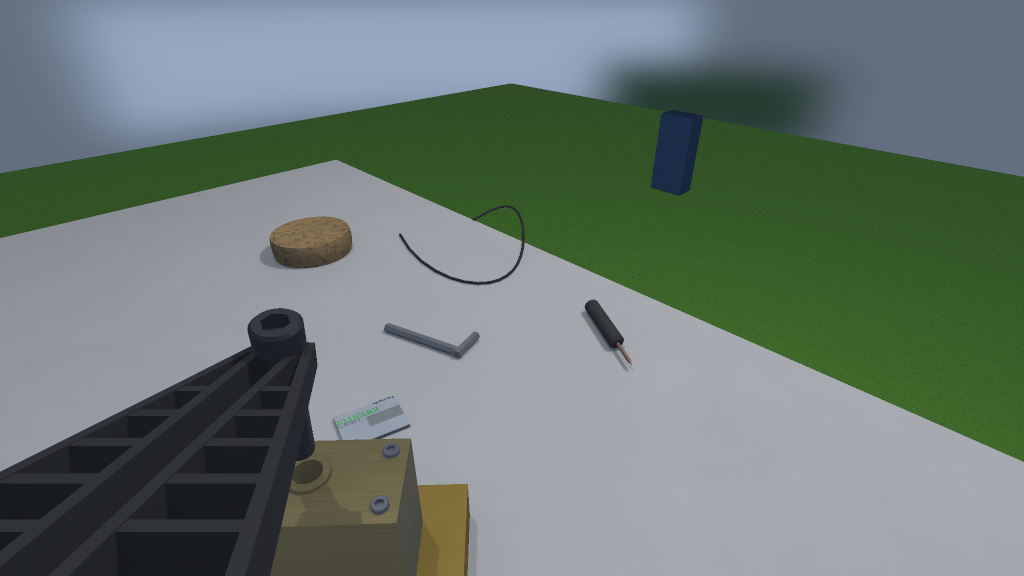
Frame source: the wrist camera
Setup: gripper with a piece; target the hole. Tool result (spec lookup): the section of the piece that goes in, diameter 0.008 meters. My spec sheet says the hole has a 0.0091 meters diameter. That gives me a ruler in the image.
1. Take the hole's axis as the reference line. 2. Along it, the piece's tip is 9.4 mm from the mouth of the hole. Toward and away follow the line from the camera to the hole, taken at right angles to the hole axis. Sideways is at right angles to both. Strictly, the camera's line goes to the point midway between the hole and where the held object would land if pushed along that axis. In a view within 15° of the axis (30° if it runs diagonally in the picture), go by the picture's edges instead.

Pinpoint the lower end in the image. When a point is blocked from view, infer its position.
(301, 450)

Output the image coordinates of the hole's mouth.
(307, 471)

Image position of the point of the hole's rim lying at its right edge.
(322, 465)

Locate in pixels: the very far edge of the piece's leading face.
(298, 440)

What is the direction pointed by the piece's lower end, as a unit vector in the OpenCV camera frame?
[-0.11, 0.81, 0.57]

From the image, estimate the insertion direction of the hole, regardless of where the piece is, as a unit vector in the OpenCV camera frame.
[0.00, 0.86, 0.52]

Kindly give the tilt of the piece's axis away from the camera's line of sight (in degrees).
39°

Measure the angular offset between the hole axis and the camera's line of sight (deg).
44°

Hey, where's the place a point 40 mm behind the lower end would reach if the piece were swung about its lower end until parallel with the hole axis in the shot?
(267, 340)

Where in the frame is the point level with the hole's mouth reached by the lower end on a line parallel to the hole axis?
(307, 471)

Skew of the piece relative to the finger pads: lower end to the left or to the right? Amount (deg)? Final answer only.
Left, 6°

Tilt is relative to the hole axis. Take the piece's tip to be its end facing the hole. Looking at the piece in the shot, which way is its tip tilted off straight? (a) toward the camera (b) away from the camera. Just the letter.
b

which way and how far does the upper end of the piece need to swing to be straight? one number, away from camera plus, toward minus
+7°

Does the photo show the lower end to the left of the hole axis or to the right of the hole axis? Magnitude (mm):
0 mm

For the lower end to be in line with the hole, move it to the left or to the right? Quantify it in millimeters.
0 mm

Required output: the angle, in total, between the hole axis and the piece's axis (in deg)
7°
